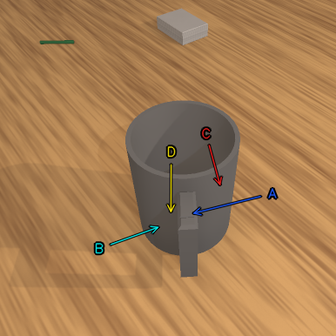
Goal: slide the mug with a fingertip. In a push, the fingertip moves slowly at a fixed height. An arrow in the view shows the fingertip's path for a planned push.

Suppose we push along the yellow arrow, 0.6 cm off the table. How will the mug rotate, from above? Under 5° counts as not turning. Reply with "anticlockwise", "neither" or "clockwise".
anticlockwise
